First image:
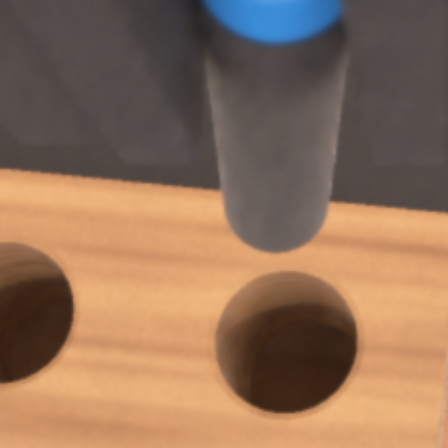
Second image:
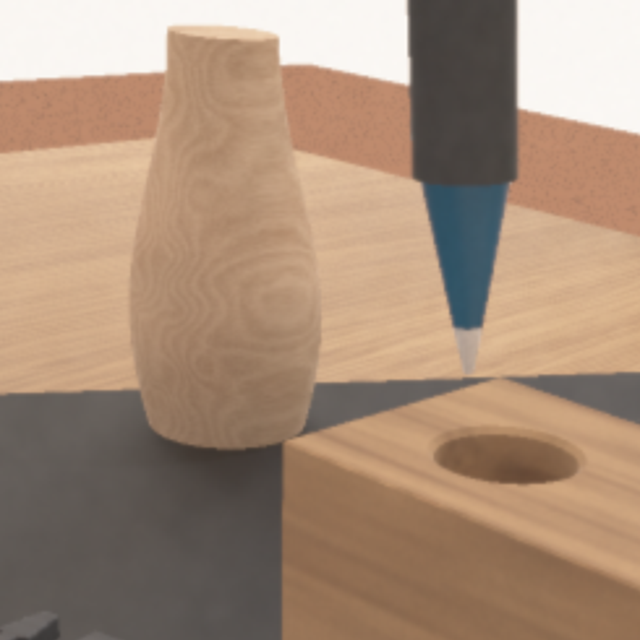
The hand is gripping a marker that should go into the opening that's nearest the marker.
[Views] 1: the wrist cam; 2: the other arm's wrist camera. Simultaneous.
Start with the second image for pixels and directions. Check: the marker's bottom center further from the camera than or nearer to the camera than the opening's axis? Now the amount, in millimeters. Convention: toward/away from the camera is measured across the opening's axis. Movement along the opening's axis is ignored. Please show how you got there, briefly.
Bottom at [468, 372], opening at [507, 453]
Gap along the axis ≈ 12.9 mm
Pushed straight in, it lands at [461, 476]
Its miss has a component of 25.8 px nearer to the camera
Scale that way ≈ 3.0 px/mm
Offset = 25.8 / 3.0 = 8.6 mm
Answer: 8.6 mm nearer

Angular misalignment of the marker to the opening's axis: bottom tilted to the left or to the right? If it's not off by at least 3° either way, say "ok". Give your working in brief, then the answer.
Bottom at [468, 372]
30 mm back along its center line: [464, 99]
If it were straight, that would be at [486, 102]
The difference has a component of 22.8 px to the left
At about 9.42 px/mm, that's 22.8 / 9.42 = 2.4 mm
Its top leans asin(2.4 / 30) = 5° that way, so its bottom points to the right
Answer: Right

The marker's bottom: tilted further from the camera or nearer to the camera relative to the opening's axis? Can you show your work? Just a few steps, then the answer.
If it were straight, the marker would be seen about 72° from end-on
It's seen about 75° from end-on
Its top leans 75 - 72 = 3° further from the camera, so its bottom points nearer to the camera
Answer: Nearer

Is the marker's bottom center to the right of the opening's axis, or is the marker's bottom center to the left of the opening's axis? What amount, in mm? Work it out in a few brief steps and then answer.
Bottom at [468, 372], opening at [507, 453]
Gap along the axis ≈ 12.9 mm
Pushed straight in, it lands at [461, 476]
Its miss has a component of 43.7 px to the left
Scale that way ≈ 8.22 px/mm
Offset = 43.7 / 8.22 = 5.3 mm
Answer: 5.3 mm left

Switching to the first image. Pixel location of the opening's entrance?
[285, 340]

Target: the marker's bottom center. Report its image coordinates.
[276, 241]

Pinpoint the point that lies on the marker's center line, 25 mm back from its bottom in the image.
[276, 194]

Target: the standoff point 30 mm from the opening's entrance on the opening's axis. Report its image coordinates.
[262, 301]

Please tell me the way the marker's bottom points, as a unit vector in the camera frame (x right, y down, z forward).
[-0.09, 0.29, 0.95]

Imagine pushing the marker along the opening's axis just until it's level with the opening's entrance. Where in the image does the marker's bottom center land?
[285, 261]
